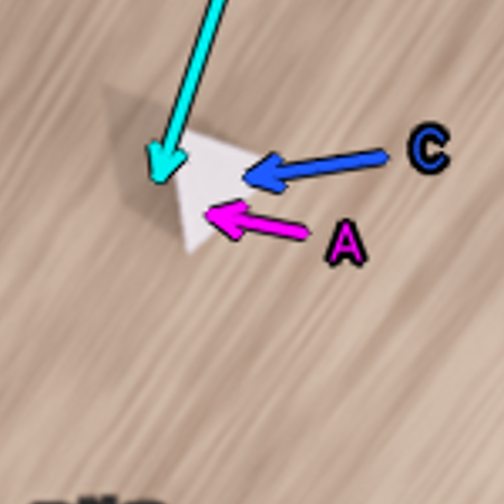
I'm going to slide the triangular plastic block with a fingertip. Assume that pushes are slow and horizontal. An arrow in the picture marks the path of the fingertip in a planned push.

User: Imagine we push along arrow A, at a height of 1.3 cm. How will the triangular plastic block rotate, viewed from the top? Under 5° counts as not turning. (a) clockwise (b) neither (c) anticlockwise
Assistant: a
